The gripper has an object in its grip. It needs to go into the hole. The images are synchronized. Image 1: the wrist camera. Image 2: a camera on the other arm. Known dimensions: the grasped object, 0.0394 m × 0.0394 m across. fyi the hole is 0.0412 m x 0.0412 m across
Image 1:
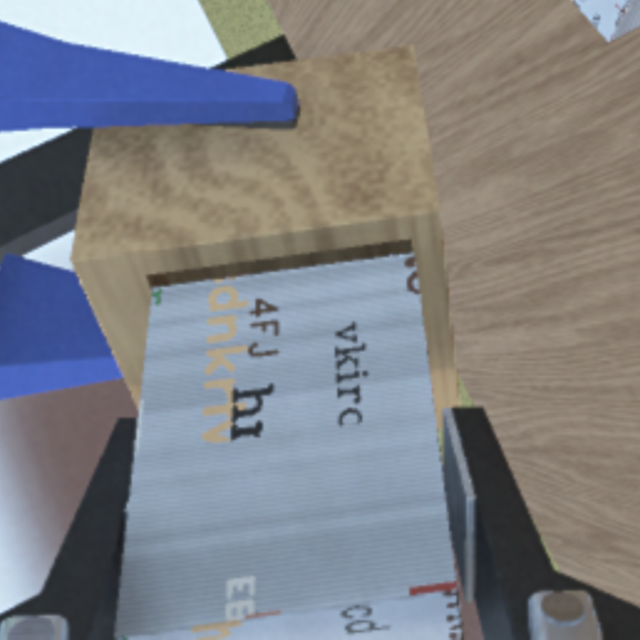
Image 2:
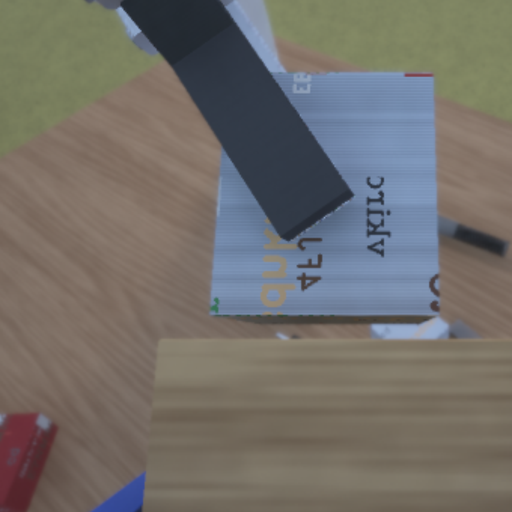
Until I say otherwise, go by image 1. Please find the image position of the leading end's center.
(302, 342)
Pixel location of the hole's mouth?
(298, 332)
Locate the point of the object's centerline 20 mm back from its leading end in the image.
(305, 468)
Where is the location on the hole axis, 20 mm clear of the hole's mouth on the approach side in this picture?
(300, 452)
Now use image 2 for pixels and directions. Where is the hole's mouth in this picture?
(348, 340)
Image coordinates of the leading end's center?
(333, 320)
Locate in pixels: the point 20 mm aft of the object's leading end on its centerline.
(335, 225)
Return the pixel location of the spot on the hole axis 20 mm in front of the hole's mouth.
(349, 243)
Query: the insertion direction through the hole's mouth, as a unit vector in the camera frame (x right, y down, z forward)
[0.00, 0.97, -0.24]
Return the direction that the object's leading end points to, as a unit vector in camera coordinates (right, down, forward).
[0.00, 0.97, -0.24]
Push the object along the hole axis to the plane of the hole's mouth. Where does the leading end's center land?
(333, 340)
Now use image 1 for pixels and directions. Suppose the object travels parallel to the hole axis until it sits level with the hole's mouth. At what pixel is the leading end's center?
(301, 320)
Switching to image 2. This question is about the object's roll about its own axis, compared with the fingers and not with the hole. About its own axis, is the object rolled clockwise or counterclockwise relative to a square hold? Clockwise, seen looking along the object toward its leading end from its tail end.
counterclockwise
